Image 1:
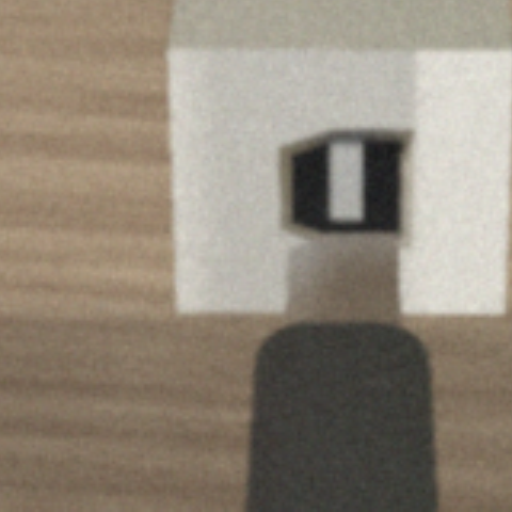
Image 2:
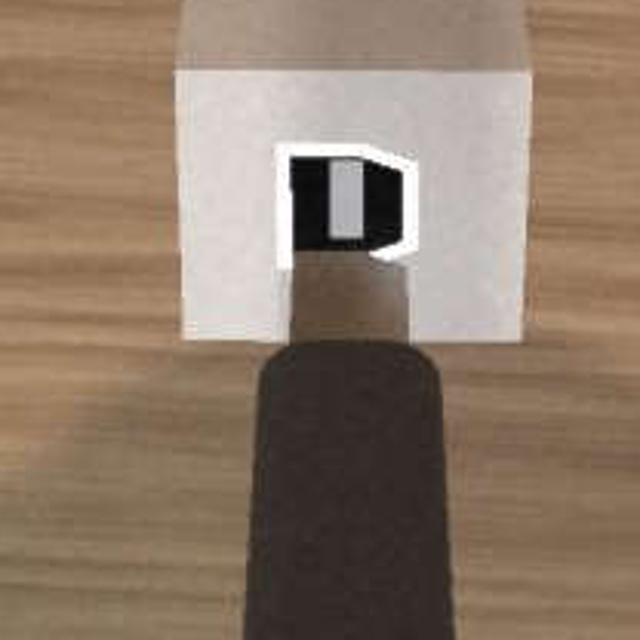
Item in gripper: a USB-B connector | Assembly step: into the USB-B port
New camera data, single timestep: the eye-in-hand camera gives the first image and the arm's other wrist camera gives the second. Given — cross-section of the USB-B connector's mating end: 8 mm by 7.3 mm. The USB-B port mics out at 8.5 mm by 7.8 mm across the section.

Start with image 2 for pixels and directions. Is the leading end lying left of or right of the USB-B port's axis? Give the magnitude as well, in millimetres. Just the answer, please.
0.2 mm right

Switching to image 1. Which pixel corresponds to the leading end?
(343, 280)

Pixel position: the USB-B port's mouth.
(346, 189)

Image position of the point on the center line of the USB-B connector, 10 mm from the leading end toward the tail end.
(342, 382)

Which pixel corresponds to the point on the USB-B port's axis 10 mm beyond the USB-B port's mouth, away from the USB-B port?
(346, 279)

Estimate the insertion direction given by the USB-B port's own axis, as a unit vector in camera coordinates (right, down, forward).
[0.01, -0.41, 0.91]

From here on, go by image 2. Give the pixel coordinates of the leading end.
(350, 299)

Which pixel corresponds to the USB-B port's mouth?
(347, 206)

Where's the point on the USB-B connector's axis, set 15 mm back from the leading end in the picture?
(349, 460)

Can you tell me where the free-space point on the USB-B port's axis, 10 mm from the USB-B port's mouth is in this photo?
(346, 298)

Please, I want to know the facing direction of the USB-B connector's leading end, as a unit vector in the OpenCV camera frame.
[0.01, -0.41, 0.91]

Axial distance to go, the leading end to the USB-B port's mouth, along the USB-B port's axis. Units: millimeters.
10.1 mm

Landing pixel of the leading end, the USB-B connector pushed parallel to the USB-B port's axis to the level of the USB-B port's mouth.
(350, 206)

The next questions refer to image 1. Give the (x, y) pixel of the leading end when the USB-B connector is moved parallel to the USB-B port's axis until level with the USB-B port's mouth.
(343, 189)
